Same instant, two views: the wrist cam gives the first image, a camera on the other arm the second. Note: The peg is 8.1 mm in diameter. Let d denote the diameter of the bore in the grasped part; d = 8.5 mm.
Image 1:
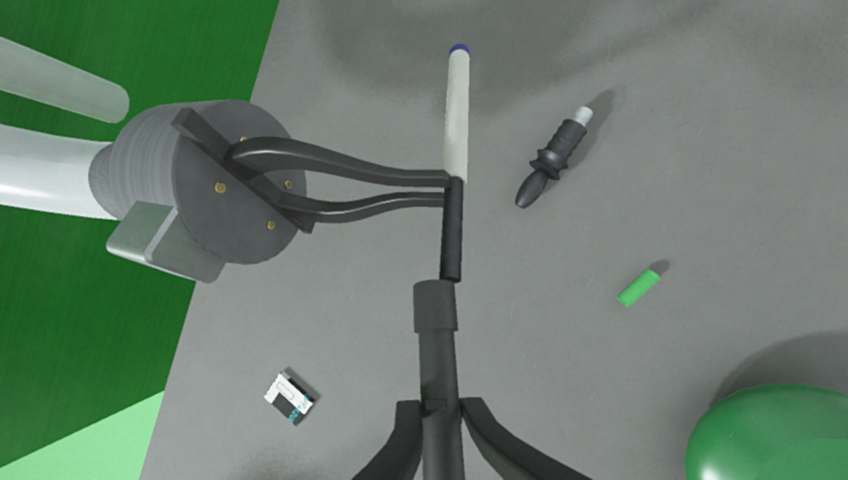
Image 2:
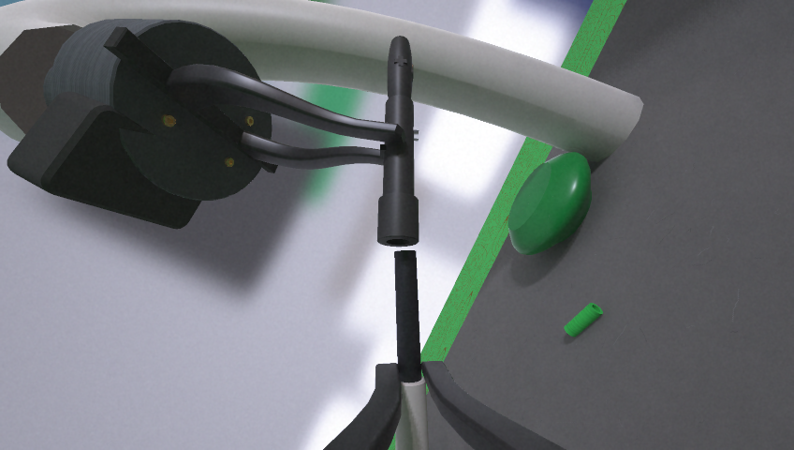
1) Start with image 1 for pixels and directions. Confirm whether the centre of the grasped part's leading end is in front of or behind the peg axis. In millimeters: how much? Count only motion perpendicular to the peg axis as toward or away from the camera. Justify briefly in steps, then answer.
Image 1: leading end at (433, 285), peg at (449, 280)
Image 2: leading end at (398, 242), peg at (405, 251)
Let g be the gap along the axis, d the offset away from image 1's camera, and s the offset to the right in image 1
s ≈ -5.7 mm
In image 1 it looks 2.0 mm out along the axis: 0.95 g + 0.31 d + 0.01 s = 2.0
In image 2 it looks -2.4 mm across the axis (right is positive): 1.0 d + 0.08 s = -2.4
Solving: g = 2.8 mm, d = -1.9 mm
=> in front, 1.9 mm
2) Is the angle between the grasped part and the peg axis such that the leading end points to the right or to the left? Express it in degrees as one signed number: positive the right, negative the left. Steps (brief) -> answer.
Leading end at (433, 285)
50 mm back along its center line: (442, 455)
If it were straight, that would be at (422, 455)
The difference has a component of 20.3 px to the right
At about 3.53 px/mm, that's 20.3 / 3.53 = 5.8 mm
Its rear end leans asin(5.8 / 50) = 7° that way, so its leading end points to the left
=> -7
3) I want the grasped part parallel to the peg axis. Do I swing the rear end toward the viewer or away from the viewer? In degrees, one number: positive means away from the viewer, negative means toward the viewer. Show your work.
Leading end at (433, 285)
50 mm back along its center line: (442, 455)
If it were straight, that would be at (422, 455)
The difference has a component of 1.1 px away from the viewer
At about 0.75 px/mm, that's 1.1 / 0.75 = 1.5 mm
Its rear end leans asin(1.5 / 50) = 2° that way, so its leading end points toward the viewer
=> -2
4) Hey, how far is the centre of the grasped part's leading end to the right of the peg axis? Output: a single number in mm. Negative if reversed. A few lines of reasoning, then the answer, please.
Leading end at (433, 285), peg at (449, 280)
Gap along the axis ≈ 2.8 mm
Pushed straight on, it lands at (434, 277)
Its miss has a component of 15.9 px to the left
Scale that way ≈ 2.78 px/mm
Offset = 15.9 / 2.78 = 5.7 mm
=> -5.7
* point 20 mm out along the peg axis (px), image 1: (447, 337)
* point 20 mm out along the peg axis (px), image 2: (403, 199)
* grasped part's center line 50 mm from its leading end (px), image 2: (399, 123)
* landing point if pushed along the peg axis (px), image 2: (398, 250)
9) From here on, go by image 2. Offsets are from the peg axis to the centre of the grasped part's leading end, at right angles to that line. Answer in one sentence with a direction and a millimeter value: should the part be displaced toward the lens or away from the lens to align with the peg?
It should be displaced 5.5 mm away from the lens.
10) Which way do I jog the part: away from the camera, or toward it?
away
